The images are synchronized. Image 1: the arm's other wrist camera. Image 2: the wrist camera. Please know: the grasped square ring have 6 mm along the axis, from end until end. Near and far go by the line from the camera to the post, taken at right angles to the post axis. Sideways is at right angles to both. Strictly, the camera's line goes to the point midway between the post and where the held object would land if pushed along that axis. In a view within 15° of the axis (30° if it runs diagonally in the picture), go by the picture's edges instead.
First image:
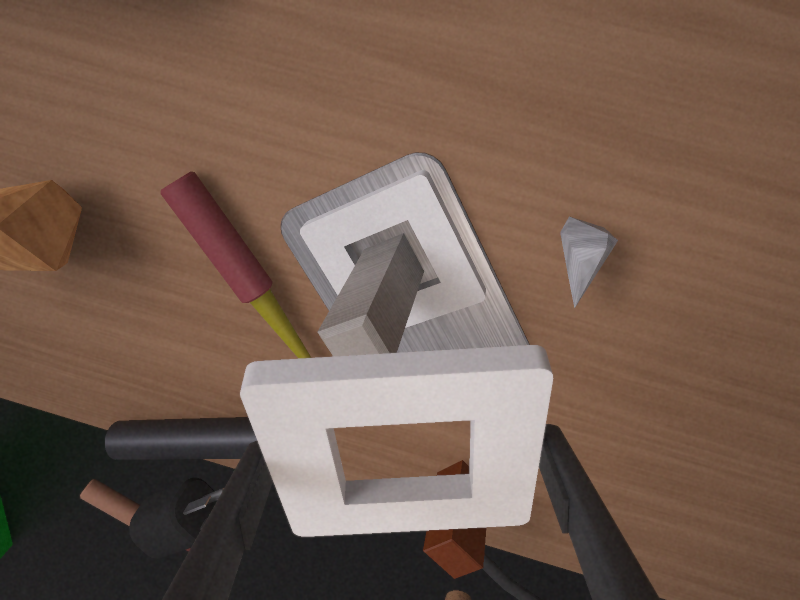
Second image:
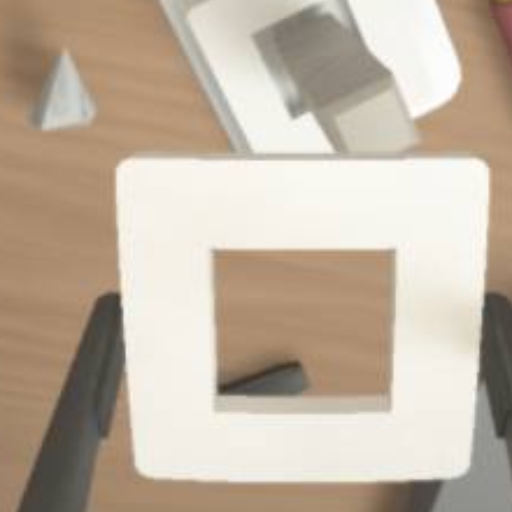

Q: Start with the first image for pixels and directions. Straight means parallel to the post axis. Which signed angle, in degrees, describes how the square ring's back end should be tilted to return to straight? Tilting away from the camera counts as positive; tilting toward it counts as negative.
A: -7°
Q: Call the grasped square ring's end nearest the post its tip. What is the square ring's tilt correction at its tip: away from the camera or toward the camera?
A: The tip needs 7° away from the camera.
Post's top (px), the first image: (353, 350)
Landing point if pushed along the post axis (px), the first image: (435, 319)
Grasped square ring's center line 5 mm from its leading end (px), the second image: (302, 333)
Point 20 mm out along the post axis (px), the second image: (404, 167)
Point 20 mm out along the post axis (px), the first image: (334, 393)
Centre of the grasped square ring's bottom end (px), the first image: (403, 441)
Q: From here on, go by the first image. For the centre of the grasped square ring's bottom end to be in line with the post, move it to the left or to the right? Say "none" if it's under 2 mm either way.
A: Left
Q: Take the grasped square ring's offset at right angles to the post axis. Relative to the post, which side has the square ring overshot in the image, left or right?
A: Right
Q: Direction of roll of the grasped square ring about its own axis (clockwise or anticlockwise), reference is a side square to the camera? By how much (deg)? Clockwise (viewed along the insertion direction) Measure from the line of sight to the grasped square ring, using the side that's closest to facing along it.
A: Anticlockwise, 3°
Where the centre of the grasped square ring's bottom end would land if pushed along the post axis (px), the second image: (257, 192)
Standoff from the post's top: 47.2 mm
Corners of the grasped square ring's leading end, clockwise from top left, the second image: (123, 150), (481, 150), (462, 458), (142, 458)
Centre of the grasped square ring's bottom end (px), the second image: (302, 320)
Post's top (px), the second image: (374, 129)
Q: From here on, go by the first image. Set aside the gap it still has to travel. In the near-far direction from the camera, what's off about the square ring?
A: It's too near the camera.
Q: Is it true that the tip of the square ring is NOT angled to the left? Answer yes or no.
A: no
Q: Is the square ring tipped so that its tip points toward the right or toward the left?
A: Its tip points toward the left.
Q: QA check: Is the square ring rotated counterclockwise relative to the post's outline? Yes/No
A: No
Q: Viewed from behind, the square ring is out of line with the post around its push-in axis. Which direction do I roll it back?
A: Counterclockwise
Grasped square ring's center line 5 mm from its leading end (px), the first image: (404, 462)
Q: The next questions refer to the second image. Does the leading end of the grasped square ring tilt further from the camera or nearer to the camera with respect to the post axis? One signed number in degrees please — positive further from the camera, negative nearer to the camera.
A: 15
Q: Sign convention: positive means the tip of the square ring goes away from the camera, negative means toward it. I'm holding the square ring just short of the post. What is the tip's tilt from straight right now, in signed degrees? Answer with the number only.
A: 15
